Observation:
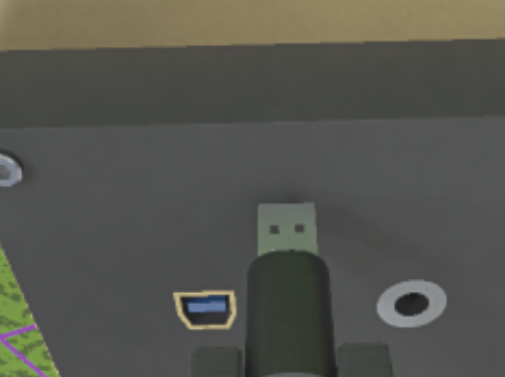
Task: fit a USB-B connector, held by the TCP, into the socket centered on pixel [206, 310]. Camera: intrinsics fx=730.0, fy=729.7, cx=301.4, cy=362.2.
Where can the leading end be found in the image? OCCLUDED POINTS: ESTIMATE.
[287, 221]
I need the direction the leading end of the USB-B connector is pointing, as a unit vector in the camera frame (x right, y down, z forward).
[-0.03, -0.79, 0.62]
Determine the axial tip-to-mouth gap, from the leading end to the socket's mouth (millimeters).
3.3 mm
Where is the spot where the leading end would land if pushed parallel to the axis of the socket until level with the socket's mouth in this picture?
[286, 207]
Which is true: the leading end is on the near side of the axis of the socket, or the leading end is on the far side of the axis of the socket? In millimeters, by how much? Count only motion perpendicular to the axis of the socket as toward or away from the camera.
near side, 23.6 mm
